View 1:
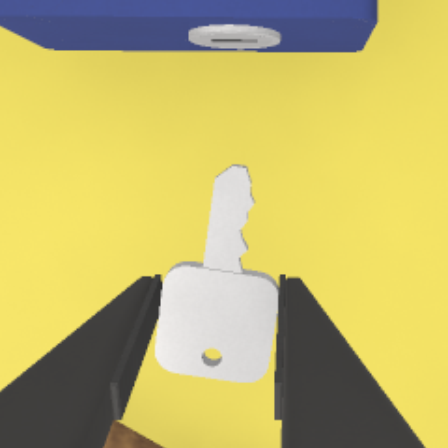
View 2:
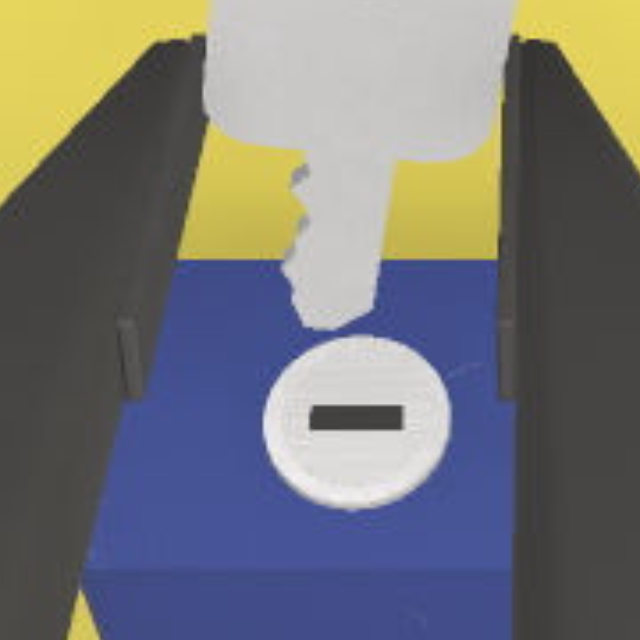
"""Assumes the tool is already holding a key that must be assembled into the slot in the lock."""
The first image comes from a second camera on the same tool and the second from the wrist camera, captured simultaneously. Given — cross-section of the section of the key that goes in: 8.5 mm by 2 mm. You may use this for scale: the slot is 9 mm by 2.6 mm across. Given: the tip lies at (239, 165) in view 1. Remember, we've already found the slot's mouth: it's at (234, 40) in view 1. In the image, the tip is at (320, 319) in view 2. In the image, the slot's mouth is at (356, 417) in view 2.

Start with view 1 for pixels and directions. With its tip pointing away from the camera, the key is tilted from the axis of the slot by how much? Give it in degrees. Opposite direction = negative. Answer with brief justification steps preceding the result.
If it were straight, the key would be seen about 89° from end-on
It's seen about 102° from end-on
Its rear end leans 102 - 89 = 13° away from the camera, so its tip points towards the camera
So: -13

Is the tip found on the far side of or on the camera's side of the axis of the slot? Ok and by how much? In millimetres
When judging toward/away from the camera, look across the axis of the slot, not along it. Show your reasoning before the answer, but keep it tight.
View 1: tip at (239, 165), slot at (234, 40)
View 2: tip at (320, 319), slot at (356, 417)
Let g be the gap along the axis, d the offset away from view 1's camera, and s the offset to the right in view 1
s ≈ 1.0 mm
In view 1 it looks 23.2 mm out along the axis: 0.98 g + 0.19 d = 23.2
In view 2 it looks 8.6 mm out along the axis: 0.48 g + 0.85 d + 0.22 s = 8.6
Solving: g = 24.4 mm, d = -3.9 mm
So: 3.9 mm to the camera's side

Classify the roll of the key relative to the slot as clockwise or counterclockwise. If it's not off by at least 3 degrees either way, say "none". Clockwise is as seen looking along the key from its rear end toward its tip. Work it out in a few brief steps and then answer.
Across its tip, its midline runs from (233, 164) to (246, 166)
Matched to the slot, that would run from (233, 164) to (246, 166)
So it's rolled about 0°
So: none

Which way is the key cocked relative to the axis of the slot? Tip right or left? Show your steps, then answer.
Tip at (239, 165)
30 mm back along its center line: (218, 311)
If it were straight, that would be at (239, 324)
The difference has a component of 20.7 px left
At about 5.18 px/mm, that's 20.7 / 5.18 = 4.0 mm
Its rear end leans asin(4.0 / 30) = 8° that way, so its tip points right
So: right
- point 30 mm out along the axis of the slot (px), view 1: (234, 194)
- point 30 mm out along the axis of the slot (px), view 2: (334, 245)
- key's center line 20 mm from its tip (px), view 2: (343, 149)
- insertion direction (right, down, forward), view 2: [0.00, 0.66, 0.75]
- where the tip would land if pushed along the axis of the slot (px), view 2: (340, 454)
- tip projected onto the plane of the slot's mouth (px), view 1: (240, 36)

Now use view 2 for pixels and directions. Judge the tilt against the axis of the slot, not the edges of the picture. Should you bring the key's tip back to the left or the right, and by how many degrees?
The right, 11°
